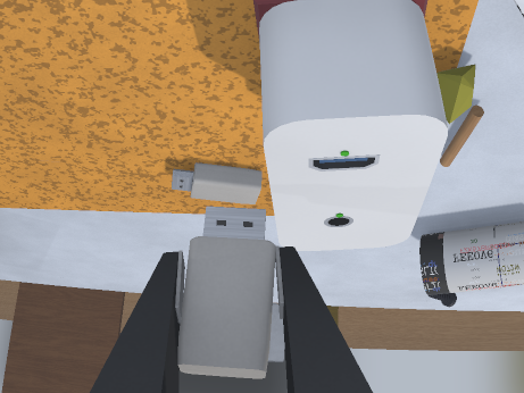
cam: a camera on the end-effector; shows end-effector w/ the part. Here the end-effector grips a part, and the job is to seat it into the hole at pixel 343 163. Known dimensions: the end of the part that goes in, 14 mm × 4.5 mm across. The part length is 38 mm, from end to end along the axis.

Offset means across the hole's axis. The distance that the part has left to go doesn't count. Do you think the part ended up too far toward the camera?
No

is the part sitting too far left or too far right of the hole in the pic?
too far left

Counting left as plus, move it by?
-25.5 mm

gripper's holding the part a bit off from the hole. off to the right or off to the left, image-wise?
to the left

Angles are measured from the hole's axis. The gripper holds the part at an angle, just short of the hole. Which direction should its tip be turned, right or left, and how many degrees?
Left, 4 degrees

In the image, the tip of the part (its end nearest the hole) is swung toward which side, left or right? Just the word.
right

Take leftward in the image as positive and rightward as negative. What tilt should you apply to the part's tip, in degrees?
4°

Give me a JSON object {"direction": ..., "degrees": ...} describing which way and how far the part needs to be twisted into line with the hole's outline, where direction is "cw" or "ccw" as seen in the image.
{"direction": "ccw", "degrees": 5}

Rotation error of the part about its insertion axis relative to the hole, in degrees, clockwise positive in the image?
+5

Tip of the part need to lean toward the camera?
Yes

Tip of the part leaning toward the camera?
No
